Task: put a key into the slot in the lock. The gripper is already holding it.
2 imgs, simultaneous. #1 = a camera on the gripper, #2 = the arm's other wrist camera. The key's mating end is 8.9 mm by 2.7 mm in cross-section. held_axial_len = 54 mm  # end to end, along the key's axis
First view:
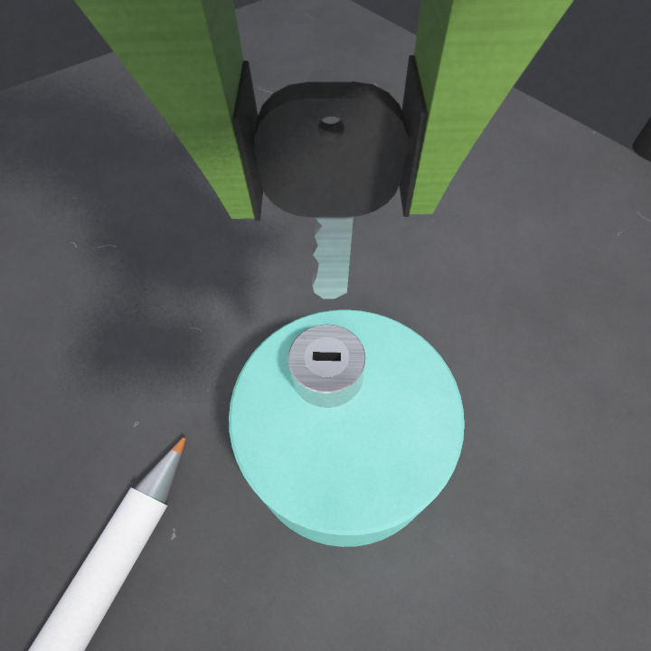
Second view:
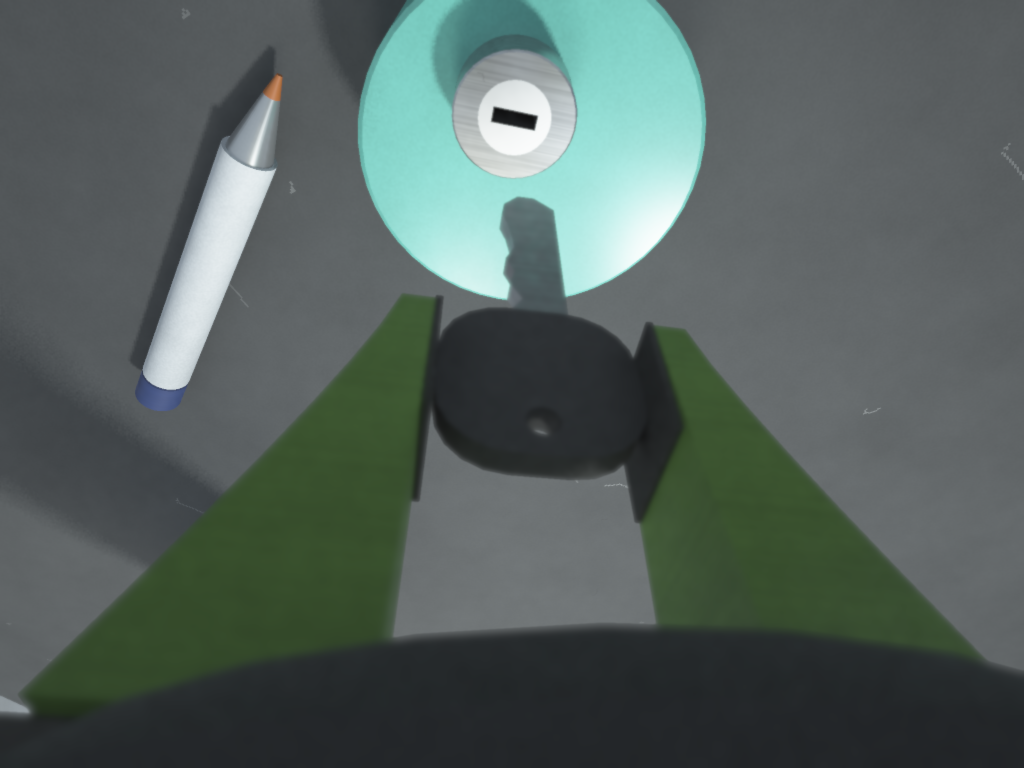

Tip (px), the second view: (524, 205)

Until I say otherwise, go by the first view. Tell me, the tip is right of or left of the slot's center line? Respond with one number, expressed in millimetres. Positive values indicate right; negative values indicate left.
1.4

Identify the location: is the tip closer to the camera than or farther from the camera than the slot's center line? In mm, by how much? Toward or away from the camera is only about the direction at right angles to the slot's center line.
Closer, 1.7 mm

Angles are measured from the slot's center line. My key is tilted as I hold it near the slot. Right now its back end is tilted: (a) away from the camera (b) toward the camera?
b
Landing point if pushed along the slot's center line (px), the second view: (520, 128)
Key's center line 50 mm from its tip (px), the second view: (540, 435)
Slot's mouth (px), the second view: (514, 118)
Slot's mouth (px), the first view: (326, 356)
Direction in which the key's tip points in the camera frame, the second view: [-0.02, -0.69, 0.72]
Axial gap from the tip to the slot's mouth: 37.0 mm
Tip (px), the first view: (328, 294)
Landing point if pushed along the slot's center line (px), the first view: (331, 360)

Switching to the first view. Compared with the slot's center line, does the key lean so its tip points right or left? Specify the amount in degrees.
Left, 1 deg
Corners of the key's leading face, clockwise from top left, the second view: (517, 196), (533, 198), (530, 213), (514, 211)
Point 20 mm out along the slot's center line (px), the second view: (515, 154)
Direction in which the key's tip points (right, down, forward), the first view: [0.00, 0.46, 0.89]
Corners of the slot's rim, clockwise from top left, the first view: (312, 351), (341, 352), (340, 361), (312, 360)

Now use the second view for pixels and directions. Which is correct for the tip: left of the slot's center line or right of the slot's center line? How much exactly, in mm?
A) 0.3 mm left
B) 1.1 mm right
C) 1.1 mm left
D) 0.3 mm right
B

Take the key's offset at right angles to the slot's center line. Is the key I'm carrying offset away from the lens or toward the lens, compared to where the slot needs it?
It's offset away from the lens.
